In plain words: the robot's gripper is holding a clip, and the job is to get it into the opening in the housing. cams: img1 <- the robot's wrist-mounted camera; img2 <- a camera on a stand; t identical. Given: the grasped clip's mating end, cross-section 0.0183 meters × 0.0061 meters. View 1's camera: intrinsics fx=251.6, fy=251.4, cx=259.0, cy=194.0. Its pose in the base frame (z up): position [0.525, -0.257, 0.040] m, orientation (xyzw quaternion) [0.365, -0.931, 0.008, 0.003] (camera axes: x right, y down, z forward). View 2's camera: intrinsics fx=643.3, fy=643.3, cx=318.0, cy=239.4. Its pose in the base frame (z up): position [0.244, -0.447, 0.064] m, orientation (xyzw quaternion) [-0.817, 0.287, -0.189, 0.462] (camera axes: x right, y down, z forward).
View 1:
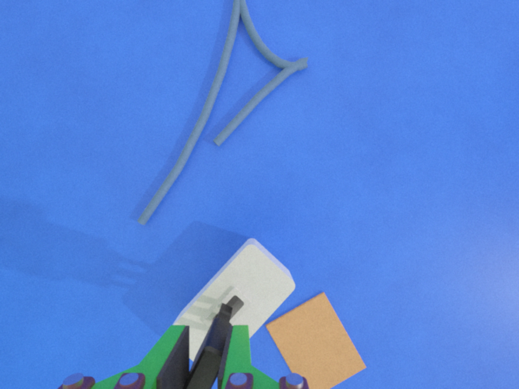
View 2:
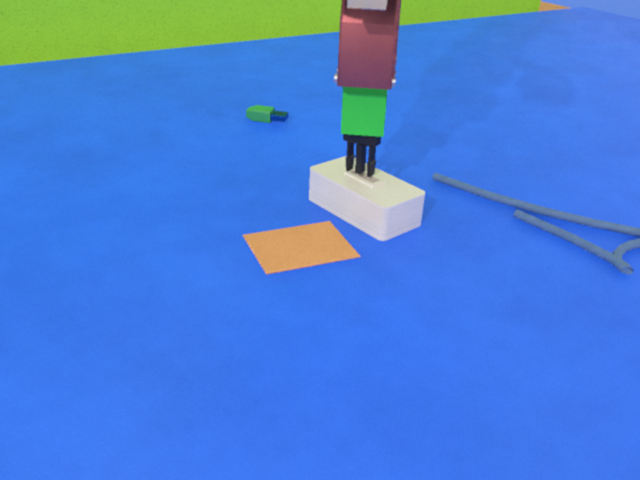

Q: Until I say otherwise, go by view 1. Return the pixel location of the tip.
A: [220, 319]
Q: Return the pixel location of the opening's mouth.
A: [227, 312]
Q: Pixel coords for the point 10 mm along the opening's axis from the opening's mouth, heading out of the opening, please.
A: [225, 322]
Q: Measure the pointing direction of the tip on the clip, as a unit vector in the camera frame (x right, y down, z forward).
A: [0.00, -0.02, 1.00]
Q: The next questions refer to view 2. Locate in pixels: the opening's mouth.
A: [365, 176]
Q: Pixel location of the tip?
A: [360, 172]
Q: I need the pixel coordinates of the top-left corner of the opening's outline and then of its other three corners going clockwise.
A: [349, 171], [358, 169], [381, 180], [372, 183]
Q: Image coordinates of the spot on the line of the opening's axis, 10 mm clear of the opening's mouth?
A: [366, 160]
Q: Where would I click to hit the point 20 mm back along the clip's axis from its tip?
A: [361, 140]
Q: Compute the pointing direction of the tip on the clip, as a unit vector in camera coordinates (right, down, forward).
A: [-0.02, 0.87, 0.49]
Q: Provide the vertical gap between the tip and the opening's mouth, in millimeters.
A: 0.4 mm
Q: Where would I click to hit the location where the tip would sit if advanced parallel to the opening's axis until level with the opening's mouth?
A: [360, 173]
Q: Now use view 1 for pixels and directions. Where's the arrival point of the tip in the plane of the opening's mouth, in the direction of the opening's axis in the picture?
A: [220, 318]
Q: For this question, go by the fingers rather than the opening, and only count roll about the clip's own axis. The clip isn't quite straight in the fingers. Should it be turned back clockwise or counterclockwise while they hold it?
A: It should be turned back counterclockwise, 26 degrees.
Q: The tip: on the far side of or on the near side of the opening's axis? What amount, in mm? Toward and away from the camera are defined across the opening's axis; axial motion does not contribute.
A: Far side, 4.1 mm
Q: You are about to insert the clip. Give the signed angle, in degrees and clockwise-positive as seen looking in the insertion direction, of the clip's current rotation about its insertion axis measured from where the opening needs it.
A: -17°
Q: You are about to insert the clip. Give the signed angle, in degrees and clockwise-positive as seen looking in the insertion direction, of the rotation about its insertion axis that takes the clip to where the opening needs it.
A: +17°
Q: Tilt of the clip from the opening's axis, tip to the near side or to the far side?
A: Near side
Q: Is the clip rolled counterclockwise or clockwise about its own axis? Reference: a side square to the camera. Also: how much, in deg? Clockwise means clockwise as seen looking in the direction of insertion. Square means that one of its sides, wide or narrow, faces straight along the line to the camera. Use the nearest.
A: Clockwise, 9 degrees
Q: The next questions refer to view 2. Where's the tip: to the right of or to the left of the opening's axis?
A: Left
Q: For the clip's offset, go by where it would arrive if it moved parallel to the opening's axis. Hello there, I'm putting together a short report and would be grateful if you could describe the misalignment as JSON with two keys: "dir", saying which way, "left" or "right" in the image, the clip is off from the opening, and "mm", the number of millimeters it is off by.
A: {"dir": "left", "mm": 3.2}
